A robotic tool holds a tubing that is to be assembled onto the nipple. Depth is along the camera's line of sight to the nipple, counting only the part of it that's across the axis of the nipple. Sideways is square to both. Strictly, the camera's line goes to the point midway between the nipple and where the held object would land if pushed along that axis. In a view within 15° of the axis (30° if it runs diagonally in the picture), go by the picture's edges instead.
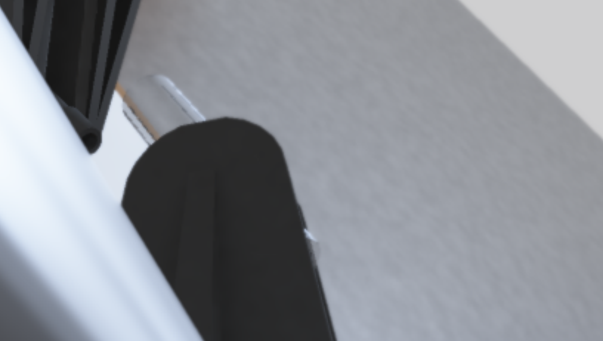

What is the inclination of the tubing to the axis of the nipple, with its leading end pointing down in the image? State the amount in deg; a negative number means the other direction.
-12
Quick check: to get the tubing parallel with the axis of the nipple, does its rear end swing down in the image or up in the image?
Up
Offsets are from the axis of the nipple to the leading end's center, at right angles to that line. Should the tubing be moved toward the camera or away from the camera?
toward the camera
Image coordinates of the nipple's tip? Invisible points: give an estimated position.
(88, 142)
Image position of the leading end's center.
(147, 98)
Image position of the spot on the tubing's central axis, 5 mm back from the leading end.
(163, 117)
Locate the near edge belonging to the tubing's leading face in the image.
(129, 85)
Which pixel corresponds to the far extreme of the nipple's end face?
(98, 148)
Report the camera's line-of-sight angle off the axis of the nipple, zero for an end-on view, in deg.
37
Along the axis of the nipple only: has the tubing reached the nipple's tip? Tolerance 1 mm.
Yes
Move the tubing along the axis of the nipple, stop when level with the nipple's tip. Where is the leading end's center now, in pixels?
(144, 96)
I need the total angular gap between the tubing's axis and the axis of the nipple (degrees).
12
